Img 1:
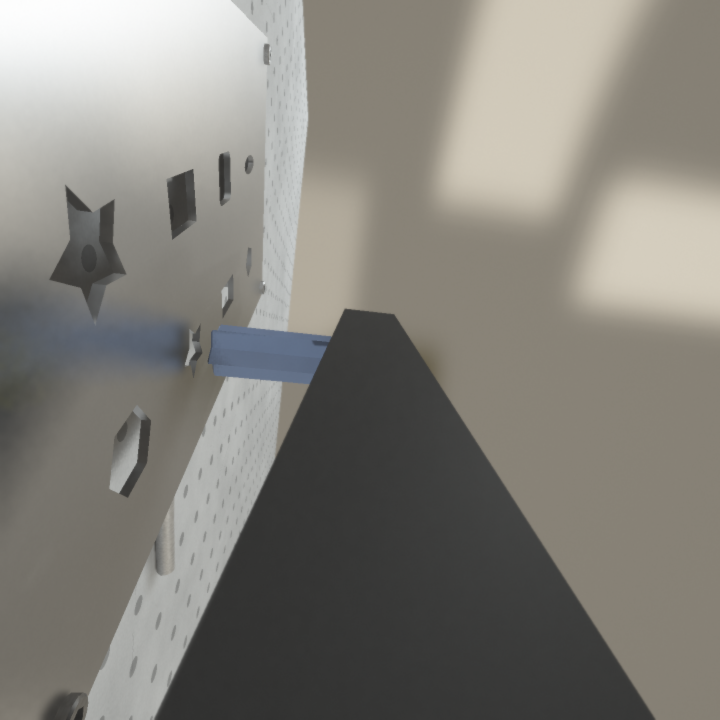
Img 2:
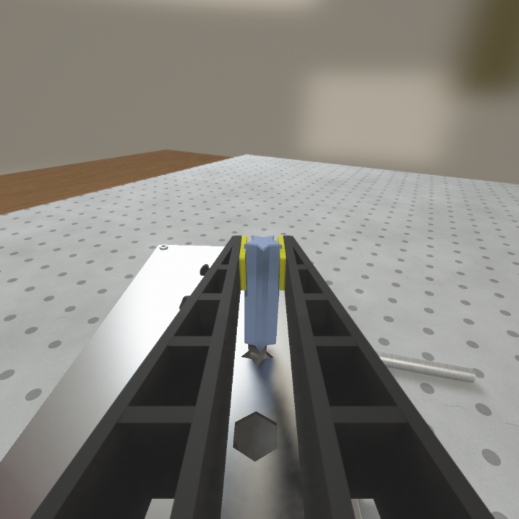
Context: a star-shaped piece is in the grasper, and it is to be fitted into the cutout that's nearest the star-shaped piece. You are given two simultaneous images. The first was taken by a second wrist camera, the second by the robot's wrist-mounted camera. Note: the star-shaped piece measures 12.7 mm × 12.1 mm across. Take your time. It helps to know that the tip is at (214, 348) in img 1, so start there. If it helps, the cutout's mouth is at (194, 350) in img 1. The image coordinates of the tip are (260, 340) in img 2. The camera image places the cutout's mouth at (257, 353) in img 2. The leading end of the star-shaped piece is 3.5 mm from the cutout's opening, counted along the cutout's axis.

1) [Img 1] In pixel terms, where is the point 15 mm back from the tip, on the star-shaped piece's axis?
(277, 355)

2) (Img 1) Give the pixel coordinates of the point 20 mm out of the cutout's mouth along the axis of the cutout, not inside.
(282, 358)

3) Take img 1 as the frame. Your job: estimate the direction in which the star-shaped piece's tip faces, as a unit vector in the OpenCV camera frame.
[-0.99, -0.10, -0.12]

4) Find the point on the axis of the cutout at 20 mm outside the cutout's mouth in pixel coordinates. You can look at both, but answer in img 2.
(258, 313)

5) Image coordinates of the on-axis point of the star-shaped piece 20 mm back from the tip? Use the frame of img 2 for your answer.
(261, 300)

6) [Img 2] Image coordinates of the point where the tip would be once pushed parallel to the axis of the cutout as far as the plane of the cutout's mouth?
(260, 347)

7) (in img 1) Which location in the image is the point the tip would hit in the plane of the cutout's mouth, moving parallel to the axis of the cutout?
(199, 347)

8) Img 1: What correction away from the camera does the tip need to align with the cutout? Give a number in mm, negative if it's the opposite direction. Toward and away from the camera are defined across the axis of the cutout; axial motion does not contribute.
-3.4

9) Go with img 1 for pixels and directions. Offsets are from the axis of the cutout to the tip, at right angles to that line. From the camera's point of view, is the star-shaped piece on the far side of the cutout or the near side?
The far side

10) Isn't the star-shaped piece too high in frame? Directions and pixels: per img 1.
Yes

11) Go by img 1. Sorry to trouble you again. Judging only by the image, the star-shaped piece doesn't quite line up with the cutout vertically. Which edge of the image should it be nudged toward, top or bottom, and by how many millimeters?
Bottom, 0.7 mm

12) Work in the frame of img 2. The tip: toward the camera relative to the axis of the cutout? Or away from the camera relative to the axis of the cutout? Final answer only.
away

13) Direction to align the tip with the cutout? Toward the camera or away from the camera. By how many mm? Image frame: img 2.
toward, 3.3 mm

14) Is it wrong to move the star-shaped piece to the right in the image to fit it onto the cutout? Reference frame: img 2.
Yes

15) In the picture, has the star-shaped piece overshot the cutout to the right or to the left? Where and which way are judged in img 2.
It has overshot to the right.
